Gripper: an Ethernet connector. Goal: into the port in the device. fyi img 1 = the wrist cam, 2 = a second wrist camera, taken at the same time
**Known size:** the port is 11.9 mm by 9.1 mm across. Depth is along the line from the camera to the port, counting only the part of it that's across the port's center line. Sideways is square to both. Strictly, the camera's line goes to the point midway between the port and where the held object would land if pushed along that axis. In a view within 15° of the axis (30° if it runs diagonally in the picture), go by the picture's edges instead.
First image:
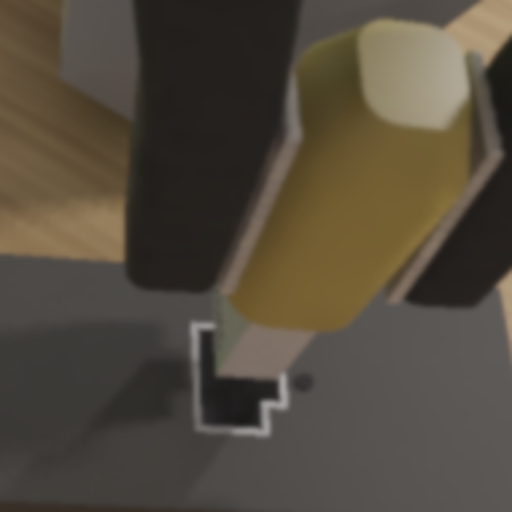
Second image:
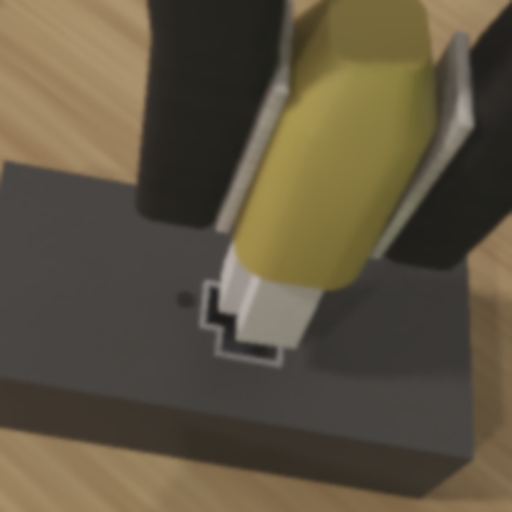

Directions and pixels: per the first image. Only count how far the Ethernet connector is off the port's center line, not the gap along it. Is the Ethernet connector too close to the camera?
No.
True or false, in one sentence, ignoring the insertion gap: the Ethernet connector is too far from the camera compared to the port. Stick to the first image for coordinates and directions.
True, it is too far from the camera.
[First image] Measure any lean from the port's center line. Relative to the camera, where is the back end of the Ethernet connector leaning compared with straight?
Toward the camera
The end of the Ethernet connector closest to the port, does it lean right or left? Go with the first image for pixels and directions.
It leans left.
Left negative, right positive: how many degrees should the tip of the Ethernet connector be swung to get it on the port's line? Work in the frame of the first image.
4°
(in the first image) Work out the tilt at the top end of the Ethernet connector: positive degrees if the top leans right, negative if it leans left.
+4°
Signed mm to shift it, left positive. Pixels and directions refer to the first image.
-1.1 mm
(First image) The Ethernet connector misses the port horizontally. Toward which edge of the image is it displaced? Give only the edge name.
left
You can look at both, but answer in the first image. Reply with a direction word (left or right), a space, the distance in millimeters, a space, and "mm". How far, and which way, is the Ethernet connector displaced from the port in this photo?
left 1.1 mm
